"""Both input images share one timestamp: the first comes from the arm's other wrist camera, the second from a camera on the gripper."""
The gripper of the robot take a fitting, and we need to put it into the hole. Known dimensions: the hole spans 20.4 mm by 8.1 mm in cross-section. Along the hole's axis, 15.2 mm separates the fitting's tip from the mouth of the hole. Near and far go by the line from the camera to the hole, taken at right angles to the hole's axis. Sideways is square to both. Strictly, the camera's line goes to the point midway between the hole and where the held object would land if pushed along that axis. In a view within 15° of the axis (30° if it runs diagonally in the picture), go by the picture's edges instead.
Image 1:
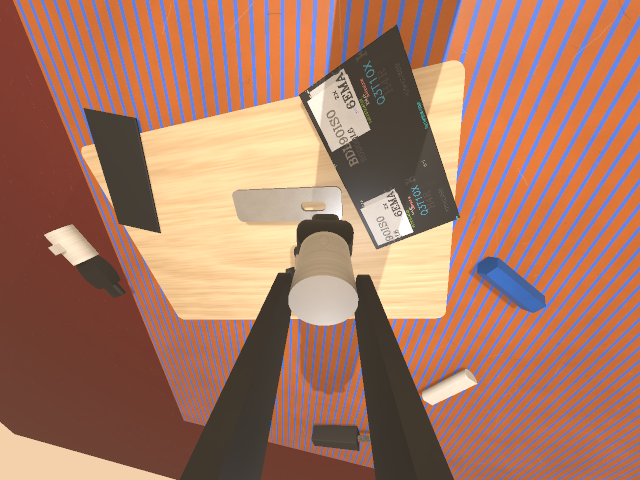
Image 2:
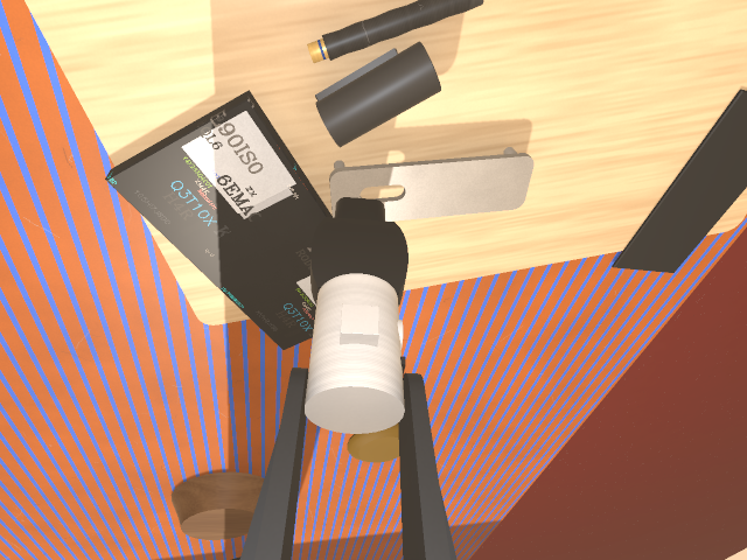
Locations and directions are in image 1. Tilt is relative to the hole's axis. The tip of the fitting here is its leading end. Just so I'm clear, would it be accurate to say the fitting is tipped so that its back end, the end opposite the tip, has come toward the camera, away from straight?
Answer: Yes

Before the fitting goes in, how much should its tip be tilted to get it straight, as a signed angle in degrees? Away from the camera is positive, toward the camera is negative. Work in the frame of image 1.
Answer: -5.9°

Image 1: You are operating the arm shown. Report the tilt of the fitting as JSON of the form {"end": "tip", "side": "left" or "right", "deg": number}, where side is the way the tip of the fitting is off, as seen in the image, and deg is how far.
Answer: {"end": "tip", "side": "left", "deg": 6.5}

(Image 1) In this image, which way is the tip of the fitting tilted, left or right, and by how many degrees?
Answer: Left, 6.5 degrees

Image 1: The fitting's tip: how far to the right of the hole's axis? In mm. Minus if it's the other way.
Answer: 12.6

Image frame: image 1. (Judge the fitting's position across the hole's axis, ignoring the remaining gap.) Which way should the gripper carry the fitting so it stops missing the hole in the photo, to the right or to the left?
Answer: It should carry it to the left.

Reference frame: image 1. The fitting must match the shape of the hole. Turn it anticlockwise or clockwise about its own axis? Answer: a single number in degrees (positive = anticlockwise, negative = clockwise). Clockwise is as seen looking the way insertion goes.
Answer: 5.5

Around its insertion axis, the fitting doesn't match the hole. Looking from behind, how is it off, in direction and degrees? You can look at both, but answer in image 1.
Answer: Clockwise by 5.5°
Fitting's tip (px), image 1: [325, 218]
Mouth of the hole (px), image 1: [313, 206]
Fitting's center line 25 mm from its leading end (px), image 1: [325, 231]
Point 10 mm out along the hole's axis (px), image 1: [310, 210]
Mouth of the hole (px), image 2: [382, 194]
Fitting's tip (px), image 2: [360, 205]
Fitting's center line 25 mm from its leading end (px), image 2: [359, 244]
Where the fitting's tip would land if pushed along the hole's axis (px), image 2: [355, 186]
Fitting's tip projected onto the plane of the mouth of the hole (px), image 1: [328, 211]

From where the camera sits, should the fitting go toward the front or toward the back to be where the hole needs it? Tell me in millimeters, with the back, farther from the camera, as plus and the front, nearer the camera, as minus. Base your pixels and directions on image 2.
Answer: +7.4 mm
